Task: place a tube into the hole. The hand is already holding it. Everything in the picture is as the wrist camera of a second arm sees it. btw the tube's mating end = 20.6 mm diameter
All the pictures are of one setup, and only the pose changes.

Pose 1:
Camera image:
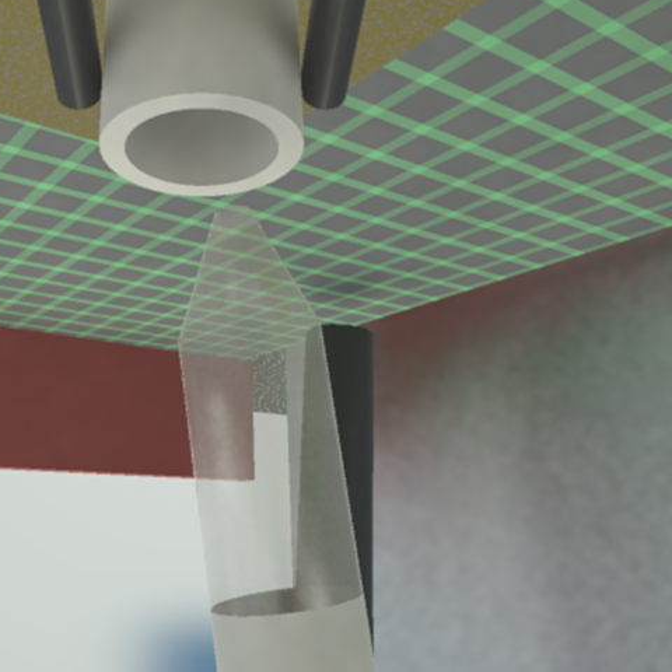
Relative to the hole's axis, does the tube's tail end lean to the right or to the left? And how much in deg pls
Right, 7°
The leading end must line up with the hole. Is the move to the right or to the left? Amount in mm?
Left, 4.5 mm
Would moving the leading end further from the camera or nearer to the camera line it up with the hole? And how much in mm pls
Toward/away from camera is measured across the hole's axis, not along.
Nearer, 1.8 mm
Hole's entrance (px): [201, 150]
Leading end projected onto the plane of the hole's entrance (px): [231, 156]
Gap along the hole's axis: 9.3 mm

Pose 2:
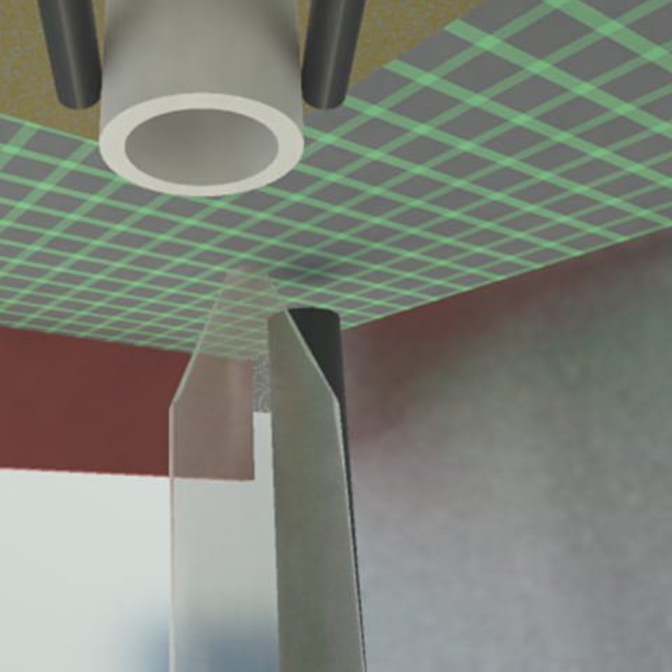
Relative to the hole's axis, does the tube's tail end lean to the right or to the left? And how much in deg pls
Right, 1°
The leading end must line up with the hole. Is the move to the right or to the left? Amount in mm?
Left, 6.2 mm
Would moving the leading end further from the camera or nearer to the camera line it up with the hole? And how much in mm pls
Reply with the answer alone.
Further, 8.3 mm
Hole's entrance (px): [201, 150]
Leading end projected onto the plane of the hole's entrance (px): [243, 120]
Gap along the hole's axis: 23.3 mm

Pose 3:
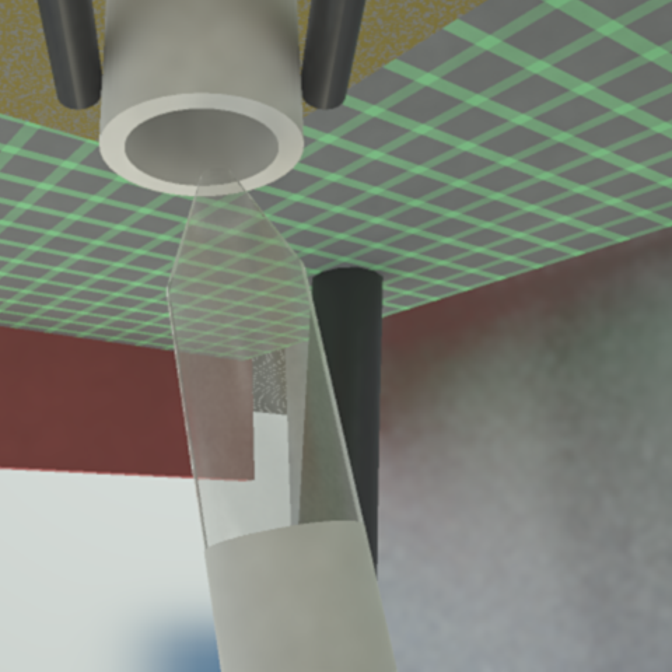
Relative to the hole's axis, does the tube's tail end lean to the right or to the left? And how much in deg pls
Right, 9°
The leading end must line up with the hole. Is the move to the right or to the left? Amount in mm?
Left, 2.2 mm
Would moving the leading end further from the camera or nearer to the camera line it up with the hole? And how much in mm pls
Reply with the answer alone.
Nearer, 5.1 mm
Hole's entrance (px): [201, 150]
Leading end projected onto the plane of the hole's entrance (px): [216, 166]
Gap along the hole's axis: 1.9 mm

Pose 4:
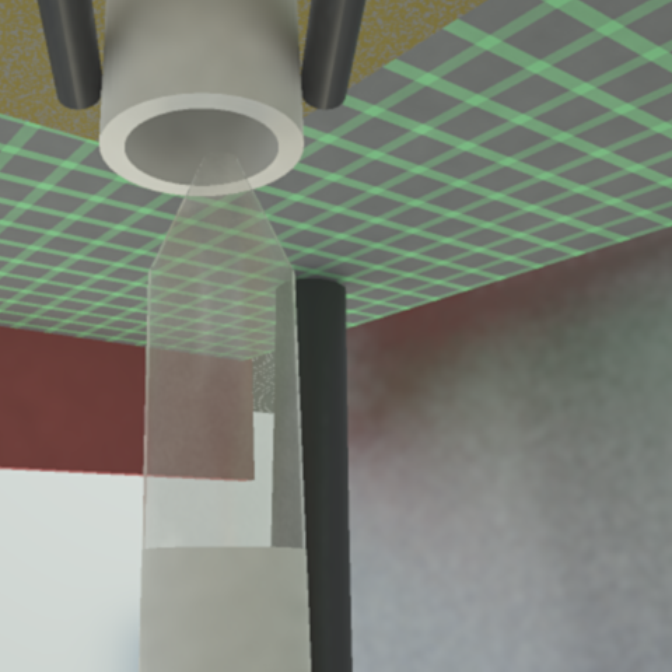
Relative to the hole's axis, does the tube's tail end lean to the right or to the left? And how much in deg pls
0°
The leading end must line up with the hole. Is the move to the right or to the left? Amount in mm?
Left, 2.8 mm
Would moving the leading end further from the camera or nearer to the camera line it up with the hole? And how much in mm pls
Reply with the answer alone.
Further, 1.2 mm
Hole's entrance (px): [201, 150]
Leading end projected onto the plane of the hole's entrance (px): [220, 146]
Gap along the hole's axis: 2.3 mm

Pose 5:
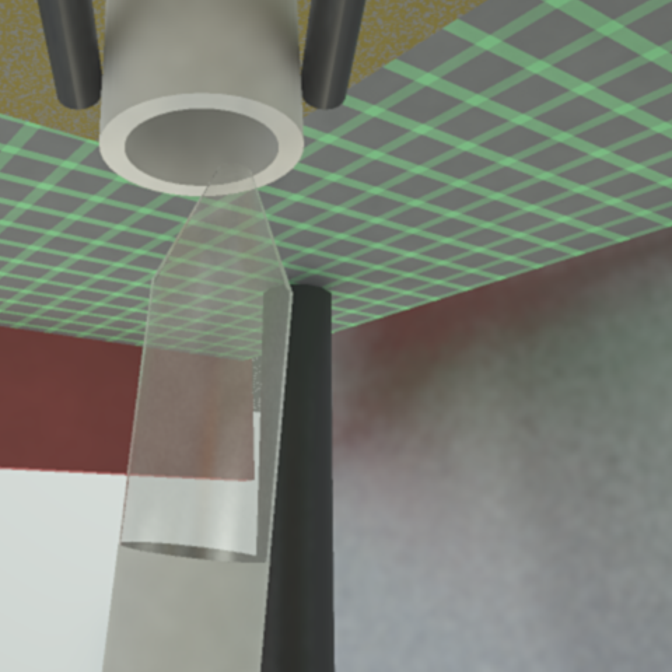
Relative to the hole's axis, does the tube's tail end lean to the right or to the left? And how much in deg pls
Left, 6°
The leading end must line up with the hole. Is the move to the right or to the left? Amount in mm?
Left, 4.9 mm
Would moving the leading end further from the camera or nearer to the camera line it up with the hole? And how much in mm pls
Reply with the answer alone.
Nearer, 1.0 mm
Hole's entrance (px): [201, 150]
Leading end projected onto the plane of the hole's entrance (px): [234, 153]
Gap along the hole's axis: 2.9 mm

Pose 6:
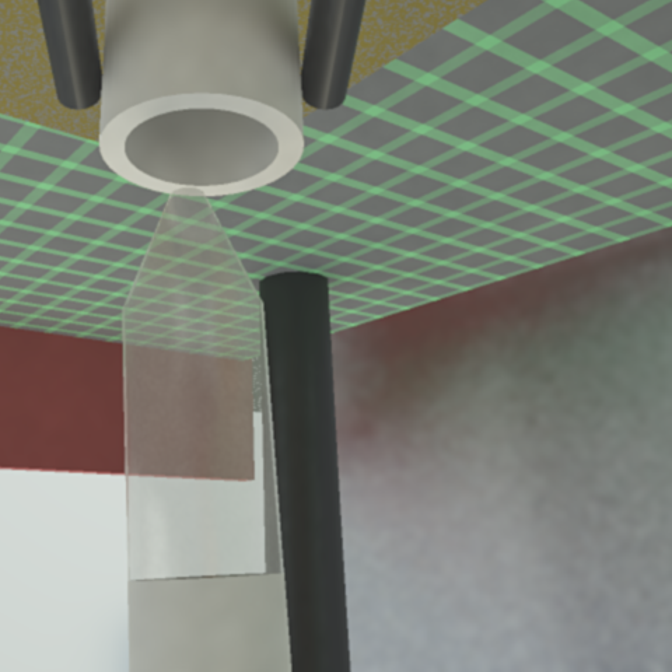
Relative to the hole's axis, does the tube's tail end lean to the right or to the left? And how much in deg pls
Right, 3°
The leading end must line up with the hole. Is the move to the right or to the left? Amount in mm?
Right, 2.2 mm
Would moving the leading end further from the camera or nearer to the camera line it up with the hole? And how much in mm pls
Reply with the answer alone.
Nearer, 3.7 mm
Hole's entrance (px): [201, 150]
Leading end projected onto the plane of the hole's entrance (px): [187, 162]
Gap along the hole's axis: 5.6 mm

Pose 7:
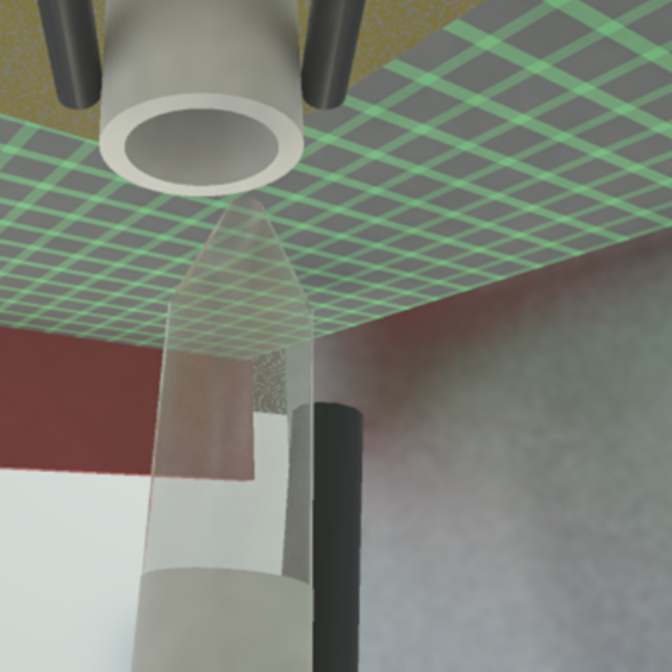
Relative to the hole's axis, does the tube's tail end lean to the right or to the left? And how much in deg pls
Left, 4°
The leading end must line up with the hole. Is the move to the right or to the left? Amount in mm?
Left, 6.6 mm
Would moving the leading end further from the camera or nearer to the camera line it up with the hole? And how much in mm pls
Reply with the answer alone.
Nearer, 4.4 mm
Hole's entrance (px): [201, 150]
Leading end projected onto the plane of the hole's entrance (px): [244, 164]
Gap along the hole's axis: 7.4 mm

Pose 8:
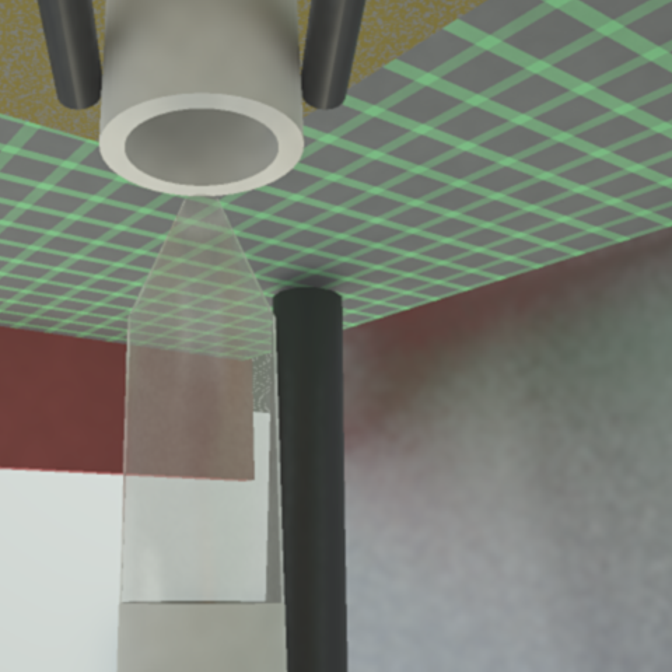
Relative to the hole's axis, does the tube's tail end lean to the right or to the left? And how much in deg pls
0°
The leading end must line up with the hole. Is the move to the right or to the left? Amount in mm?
0.0 mm
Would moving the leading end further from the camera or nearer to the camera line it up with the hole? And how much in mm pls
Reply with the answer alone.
0.0 mm
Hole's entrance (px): [201, 150]
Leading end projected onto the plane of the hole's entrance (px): [201, 150]
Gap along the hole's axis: 8.5 mm
